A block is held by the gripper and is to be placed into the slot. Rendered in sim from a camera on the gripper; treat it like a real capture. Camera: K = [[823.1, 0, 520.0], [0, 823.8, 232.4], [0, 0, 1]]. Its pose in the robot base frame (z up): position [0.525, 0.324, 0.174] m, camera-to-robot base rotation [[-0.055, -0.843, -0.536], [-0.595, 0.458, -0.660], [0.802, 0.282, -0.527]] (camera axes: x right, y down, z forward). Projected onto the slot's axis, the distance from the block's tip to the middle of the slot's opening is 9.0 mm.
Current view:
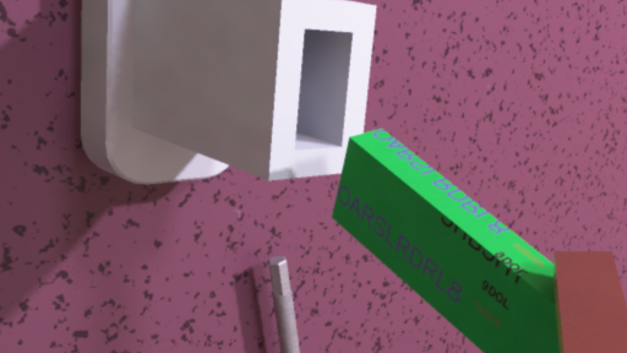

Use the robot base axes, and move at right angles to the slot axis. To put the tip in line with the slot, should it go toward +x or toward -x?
+x
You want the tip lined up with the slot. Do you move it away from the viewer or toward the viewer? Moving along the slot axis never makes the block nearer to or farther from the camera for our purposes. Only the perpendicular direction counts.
toward
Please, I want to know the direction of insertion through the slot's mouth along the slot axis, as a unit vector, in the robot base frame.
[0.00, 0.00, -1.00]
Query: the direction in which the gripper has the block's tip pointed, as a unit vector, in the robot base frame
[0.31, -0.09, -0.95]
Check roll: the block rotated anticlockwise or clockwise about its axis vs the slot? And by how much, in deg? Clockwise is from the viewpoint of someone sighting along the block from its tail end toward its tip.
10° anticlockwise
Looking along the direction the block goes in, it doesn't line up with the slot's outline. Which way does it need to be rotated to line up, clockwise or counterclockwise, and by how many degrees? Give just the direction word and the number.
clockwise 10
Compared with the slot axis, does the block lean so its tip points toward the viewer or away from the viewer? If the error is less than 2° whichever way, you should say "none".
toward
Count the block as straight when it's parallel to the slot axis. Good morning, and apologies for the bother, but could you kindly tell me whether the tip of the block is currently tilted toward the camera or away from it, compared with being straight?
Toward
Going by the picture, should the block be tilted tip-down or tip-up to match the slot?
tip-down
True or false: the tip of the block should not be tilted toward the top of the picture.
True
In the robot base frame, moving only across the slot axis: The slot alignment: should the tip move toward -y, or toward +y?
-y
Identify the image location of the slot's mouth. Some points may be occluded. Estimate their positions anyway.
(324, 90)
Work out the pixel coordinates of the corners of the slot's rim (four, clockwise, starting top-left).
(304, 28), (353, 32), (342, 147), (294, 150)
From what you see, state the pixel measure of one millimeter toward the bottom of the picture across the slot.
5.4
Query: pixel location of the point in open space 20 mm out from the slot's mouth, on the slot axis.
(401, 112)
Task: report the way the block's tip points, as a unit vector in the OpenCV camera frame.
[-0.72, -0.57, 0.40]
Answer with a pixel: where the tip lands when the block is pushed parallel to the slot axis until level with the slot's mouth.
(322, 161)
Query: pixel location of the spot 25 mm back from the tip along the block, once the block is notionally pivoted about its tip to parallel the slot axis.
(457, 208)
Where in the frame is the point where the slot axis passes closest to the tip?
(357, 100)
